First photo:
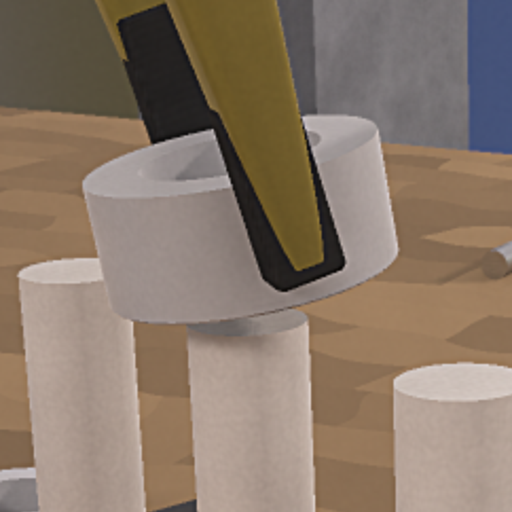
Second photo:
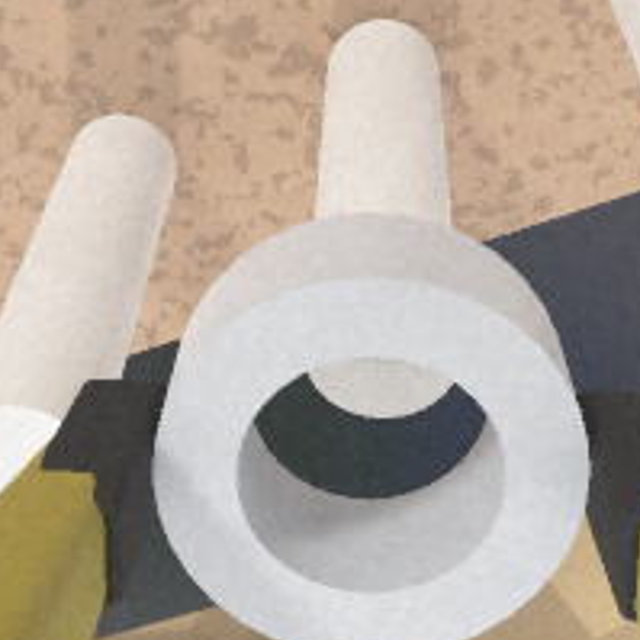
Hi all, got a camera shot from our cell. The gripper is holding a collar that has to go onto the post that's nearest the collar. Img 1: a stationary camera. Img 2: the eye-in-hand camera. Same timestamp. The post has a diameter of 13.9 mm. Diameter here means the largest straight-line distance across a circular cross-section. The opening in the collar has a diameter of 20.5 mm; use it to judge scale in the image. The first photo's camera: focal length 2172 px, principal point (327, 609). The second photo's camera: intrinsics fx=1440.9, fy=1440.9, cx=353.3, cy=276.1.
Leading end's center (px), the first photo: (253, 277)
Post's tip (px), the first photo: (247, 320)
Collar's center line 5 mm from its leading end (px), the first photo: (245, 234)
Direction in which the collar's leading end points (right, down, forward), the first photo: [0.18, 0.90, 0.40]
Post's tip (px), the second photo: (382, 353)
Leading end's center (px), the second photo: (369, 394)
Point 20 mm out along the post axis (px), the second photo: (382, 501)
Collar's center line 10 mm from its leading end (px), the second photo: (370, 453)
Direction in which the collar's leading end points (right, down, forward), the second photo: [0.00, -0.38, 0.92]
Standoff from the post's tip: 5.1 mm
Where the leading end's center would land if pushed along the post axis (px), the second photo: (370, 360)
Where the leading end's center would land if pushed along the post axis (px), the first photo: (256, 321)

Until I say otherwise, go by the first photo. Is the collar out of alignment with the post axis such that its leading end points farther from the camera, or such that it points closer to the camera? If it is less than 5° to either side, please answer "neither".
neither

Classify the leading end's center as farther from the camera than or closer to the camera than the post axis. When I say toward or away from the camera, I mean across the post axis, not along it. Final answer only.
Closer

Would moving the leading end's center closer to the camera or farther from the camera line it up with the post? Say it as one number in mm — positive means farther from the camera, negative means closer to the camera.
0.9

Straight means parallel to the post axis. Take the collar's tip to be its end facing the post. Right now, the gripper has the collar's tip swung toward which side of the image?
Right

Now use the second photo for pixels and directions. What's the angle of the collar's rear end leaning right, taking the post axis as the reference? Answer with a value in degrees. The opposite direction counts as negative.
1
